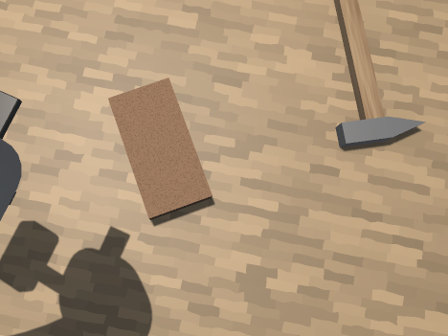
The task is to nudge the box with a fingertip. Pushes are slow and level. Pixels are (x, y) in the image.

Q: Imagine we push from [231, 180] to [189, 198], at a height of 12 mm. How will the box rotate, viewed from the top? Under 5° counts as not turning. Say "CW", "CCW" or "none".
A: CW
